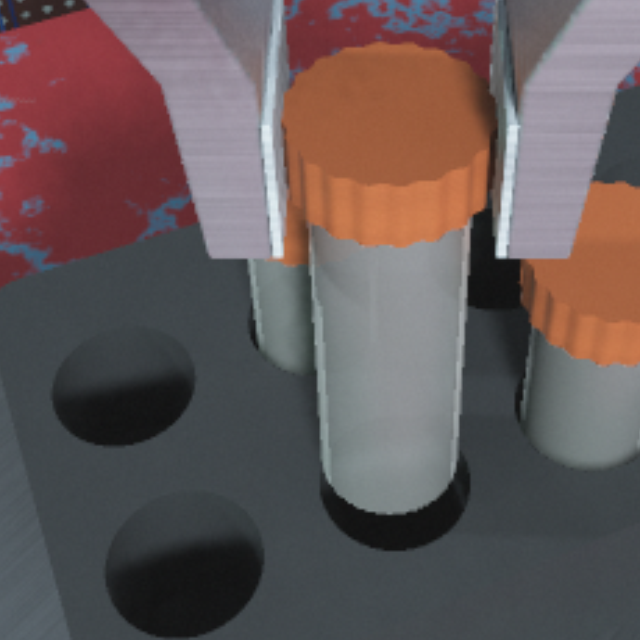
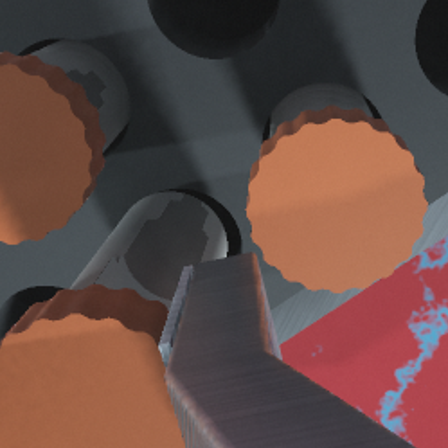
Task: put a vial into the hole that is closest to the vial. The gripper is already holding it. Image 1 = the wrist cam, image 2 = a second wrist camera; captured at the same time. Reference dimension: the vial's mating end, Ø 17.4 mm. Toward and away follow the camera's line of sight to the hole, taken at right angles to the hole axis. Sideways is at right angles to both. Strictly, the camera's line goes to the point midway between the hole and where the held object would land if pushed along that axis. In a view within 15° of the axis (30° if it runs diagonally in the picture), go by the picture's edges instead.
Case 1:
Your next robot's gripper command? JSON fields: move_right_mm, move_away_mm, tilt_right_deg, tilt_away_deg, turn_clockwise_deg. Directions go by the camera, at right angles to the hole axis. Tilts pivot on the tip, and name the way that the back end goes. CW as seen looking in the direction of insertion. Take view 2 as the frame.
{"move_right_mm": 1.5, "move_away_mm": 1.0, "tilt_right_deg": 2, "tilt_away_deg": 3, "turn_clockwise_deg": 0}

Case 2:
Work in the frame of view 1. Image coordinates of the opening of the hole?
[395, 480]

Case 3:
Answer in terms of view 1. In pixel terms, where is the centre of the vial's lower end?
[389, 459]

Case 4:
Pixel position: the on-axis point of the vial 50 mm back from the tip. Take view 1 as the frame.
[389, 180]

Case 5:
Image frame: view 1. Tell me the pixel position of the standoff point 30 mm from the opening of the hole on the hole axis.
[395, 344]

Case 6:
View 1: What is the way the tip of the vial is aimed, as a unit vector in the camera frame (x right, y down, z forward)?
[0.00, 0.74, 0.67]

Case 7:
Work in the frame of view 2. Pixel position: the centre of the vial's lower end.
[173, 243]

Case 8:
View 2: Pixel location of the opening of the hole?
[182, 246]

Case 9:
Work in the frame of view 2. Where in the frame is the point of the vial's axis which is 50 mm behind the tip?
[108, 378]

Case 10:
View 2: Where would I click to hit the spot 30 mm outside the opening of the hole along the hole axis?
[156, 323]

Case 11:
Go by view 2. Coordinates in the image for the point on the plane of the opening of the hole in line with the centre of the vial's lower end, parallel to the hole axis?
[175, 238]

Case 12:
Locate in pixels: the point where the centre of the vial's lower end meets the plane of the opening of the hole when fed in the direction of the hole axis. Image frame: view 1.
[389, 469]

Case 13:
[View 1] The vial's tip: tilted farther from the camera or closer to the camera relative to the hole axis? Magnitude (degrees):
Closer, 3°

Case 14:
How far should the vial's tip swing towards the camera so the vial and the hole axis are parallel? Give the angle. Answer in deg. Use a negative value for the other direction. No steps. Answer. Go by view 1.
-3
